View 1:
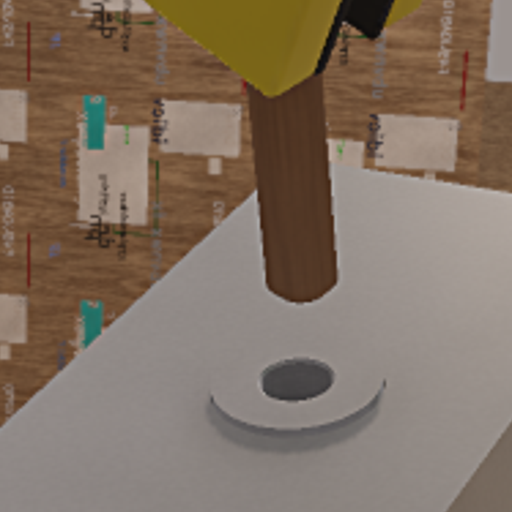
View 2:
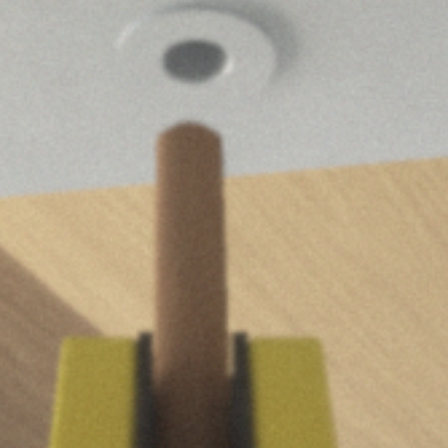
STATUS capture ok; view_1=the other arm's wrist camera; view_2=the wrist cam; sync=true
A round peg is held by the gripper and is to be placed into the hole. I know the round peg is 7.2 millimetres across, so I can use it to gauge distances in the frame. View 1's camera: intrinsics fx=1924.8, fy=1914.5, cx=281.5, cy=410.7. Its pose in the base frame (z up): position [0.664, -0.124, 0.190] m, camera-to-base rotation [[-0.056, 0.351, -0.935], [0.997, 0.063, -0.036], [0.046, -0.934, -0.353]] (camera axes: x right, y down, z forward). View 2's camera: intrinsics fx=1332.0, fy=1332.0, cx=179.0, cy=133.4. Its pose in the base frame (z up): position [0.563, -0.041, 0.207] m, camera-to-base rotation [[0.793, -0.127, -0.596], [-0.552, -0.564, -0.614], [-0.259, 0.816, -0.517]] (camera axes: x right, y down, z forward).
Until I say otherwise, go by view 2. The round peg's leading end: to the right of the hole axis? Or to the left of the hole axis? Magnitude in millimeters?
Left, 0.8 mm

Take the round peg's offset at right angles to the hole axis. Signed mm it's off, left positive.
0.8 mm

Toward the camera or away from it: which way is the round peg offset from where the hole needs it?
Toward

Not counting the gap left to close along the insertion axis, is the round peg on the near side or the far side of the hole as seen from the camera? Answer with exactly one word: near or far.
near
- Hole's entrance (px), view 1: [296, 379]
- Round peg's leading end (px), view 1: [303, 290]
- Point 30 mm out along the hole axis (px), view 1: [272, 117]
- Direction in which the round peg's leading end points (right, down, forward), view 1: [0.08, 0.82, 0.56]
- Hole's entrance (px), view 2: [195, 62]
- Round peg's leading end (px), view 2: [189, 134]
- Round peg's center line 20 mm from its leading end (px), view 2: [191, 300]
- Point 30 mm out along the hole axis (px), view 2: [198, 300]
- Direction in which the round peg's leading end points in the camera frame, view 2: [-0.01, -0.82, 0.57]
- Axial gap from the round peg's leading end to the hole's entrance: 10.7 mm
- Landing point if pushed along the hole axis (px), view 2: [188, 56]
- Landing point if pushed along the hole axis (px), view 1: [310, 378]
